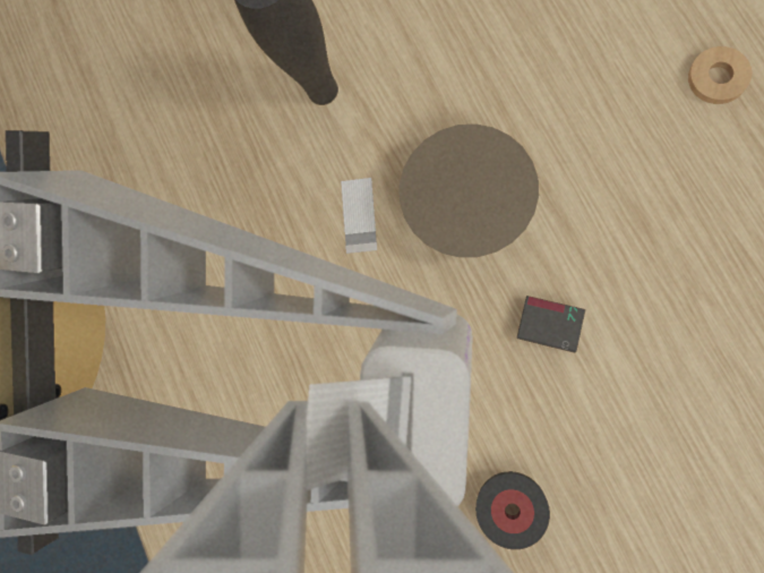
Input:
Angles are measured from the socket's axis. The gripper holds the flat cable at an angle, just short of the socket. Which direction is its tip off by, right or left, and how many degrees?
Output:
Right, 20 degrees
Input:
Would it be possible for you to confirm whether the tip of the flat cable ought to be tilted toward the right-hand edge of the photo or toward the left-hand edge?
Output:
It ought to be tilted toward the left-hand edge.
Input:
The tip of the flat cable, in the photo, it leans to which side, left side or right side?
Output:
right
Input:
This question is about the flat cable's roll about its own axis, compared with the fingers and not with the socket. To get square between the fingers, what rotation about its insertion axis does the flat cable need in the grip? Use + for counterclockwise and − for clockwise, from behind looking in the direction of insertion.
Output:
5°
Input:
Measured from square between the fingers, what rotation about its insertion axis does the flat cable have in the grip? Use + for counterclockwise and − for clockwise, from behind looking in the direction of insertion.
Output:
-5°
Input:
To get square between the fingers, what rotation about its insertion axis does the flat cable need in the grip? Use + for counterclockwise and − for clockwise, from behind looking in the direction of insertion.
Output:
5°
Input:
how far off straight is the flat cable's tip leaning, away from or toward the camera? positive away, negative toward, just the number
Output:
+8°
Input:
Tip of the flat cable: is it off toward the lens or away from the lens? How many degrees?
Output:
Away from the lens, 8°
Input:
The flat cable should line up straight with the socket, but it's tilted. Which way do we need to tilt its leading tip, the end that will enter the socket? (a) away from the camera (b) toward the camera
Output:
b
